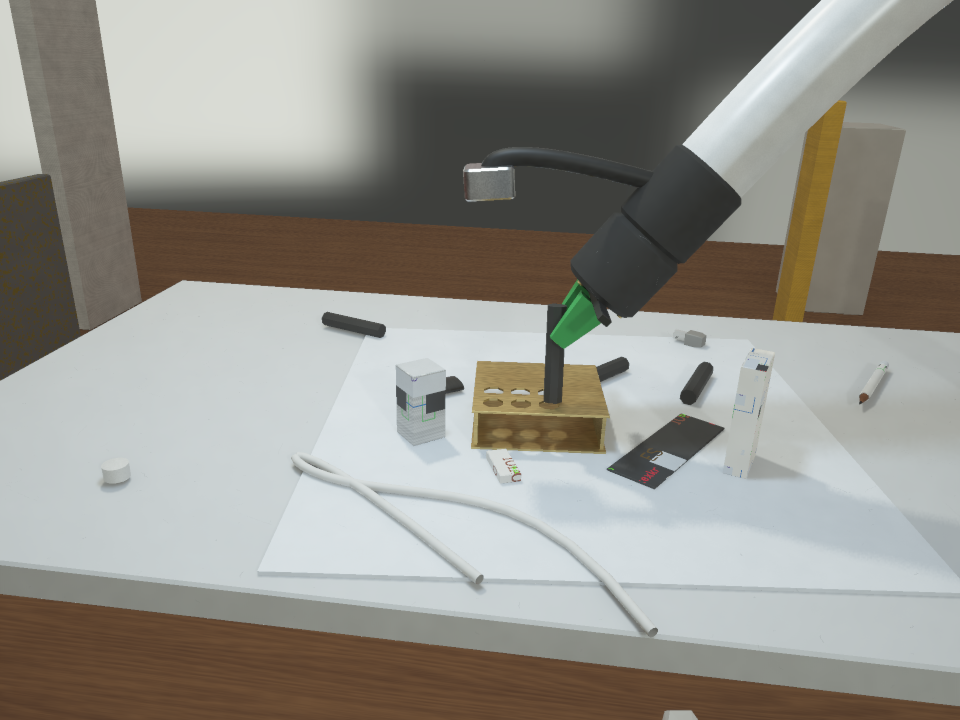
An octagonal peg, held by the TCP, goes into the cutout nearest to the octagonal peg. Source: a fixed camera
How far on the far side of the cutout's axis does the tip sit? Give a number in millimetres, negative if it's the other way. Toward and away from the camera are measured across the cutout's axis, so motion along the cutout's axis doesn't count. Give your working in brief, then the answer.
Tip at [552, 400], cutout at [548, 404]
Gap along the axis ≈ 2.3 mm
Pushed straight in, it lands at [552, 403]
Its miss has a component of 1.6 px away from the camera
Scale that way ≈ 0.53 px/mm
Offset = 1.6 / 0.53 = 3.0 mm
So: 3.0
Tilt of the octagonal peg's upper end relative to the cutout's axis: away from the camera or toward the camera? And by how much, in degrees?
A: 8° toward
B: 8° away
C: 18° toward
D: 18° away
B
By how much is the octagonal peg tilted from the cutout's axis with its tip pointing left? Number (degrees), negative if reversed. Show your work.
Tip at [552, 400]
50 mm back along its center line: [555, 341]
If it were straight, that would be at [556, 344]
The difference has a component of 1.3 px left
At about 1.26 px/mm, that's 1.3 / 1.26 = 1.0 mm
Its upper end leans asin(1.0 / 50) = 1° that way, so its tip points right
So: -1
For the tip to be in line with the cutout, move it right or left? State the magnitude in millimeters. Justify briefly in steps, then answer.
Tip at [552, 400], cutout at [548, 404]
Gap along the axis ≈ 2.3 mm
Pushed straight in, it lands at [552, 403]
Its miss has a component of 3.4 px right
Scale that way ≈ 1.23 px/mm
Offset = 3.4 / 1.23 = 2.8 mm
So: left, 2.8 mm
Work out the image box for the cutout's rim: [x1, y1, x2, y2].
[538, 400, 558, 409]
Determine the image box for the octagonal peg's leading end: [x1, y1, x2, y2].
[543, 398, 561, 403]
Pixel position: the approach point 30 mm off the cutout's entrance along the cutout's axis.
[551, 371]
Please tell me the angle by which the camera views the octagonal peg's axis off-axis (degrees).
72°
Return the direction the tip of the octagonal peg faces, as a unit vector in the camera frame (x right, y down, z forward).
[-0.02, 0.97, 0.25]
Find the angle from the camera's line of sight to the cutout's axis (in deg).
64°
